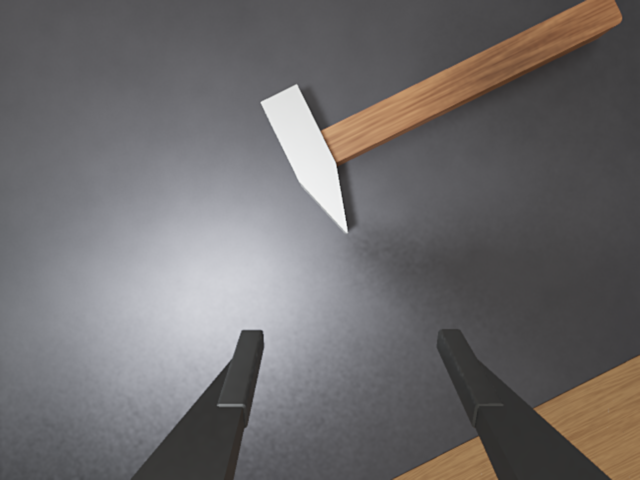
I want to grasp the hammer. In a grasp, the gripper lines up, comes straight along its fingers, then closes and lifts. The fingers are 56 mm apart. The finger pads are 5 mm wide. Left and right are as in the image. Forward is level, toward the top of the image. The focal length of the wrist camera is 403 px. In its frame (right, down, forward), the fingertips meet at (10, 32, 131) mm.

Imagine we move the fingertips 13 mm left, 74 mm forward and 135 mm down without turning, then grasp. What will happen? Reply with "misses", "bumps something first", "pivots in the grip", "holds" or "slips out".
holds

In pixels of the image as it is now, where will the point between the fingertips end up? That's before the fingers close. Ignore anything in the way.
(314, 173)
